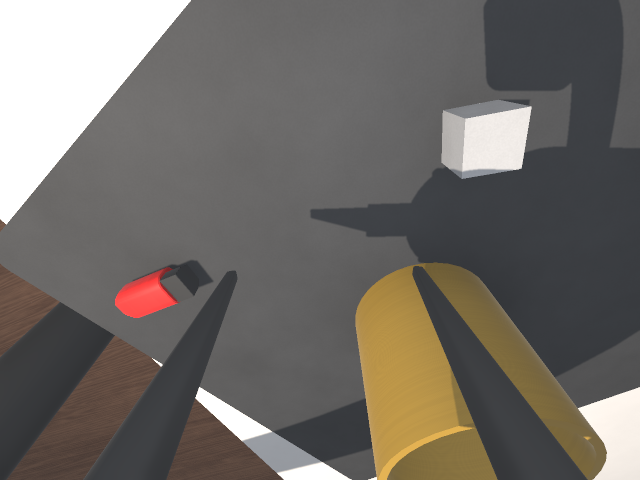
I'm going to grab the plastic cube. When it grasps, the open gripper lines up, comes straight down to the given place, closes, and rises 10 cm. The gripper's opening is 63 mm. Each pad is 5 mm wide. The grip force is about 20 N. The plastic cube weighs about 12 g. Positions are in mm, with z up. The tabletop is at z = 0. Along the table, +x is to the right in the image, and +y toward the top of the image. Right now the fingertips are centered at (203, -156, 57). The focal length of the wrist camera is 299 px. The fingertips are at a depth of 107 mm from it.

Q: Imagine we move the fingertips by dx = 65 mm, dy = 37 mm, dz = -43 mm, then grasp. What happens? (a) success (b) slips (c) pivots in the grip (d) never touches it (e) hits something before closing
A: a

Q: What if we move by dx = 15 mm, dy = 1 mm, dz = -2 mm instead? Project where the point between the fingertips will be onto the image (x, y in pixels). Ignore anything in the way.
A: (366, 266)

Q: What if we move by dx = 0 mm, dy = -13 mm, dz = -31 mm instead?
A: (324, 254)
